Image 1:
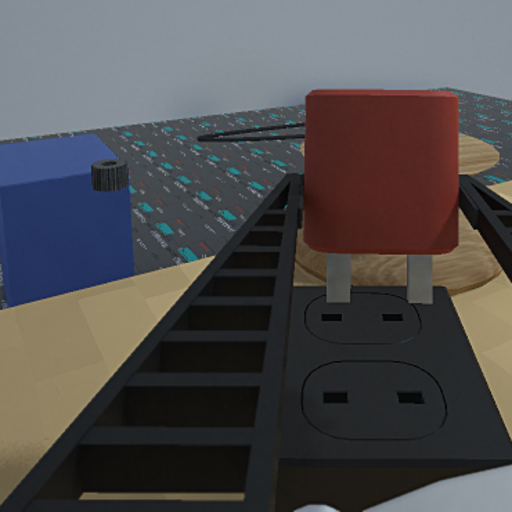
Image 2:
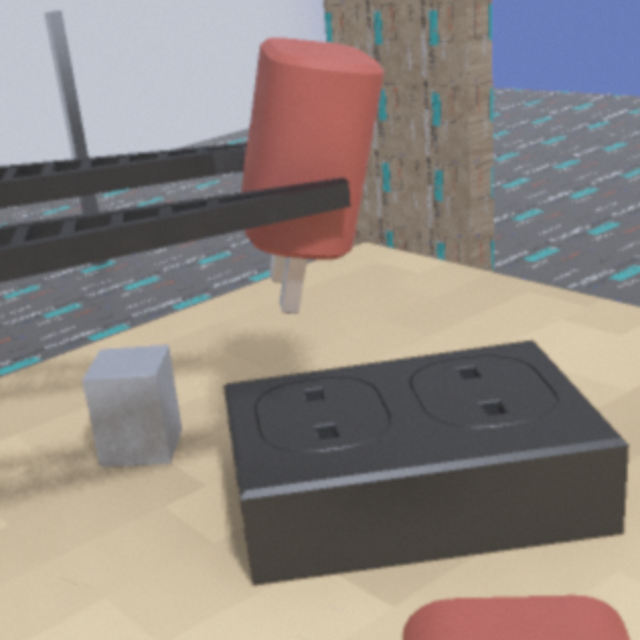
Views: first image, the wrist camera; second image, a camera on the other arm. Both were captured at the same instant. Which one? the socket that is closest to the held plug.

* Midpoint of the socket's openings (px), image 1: (372, 396)
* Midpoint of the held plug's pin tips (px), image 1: (378, 302)
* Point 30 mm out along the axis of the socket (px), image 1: (375, 302)
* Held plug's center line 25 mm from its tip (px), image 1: (379, 209)
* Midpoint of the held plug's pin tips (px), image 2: (283, 293)
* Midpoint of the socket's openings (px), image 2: (320, 412)
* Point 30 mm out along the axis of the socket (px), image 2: (310, 304)
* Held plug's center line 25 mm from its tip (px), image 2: (298, 193)
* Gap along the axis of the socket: 34 mm
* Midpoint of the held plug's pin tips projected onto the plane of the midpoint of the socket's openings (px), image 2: (296, 416)
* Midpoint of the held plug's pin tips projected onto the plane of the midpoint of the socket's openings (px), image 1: (375, 412)
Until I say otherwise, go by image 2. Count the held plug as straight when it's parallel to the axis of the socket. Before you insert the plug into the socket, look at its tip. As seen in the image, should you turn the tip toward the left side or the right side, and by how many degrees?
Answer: The right side, 14 degrees
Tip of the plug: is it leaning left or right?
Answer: Left.
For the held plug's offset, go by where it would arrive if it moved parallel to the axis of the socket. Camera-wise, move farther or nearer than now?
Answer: Farther
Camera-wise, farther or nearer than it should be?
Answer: Nearer
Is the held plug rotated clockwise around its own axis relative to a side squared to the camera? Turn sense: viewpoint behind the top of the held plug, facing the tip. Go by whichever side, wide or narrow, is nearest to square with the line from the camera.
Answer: No
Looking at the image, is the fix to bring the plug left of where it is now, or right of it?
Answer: The fix is to bring it right.
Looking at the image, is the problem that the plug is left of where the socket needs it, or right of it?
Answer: It's left of it.
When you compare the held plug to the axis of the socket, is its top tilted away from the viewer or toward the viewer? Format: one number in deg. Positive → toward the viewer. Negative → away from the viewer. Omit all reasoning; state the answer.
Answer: -1
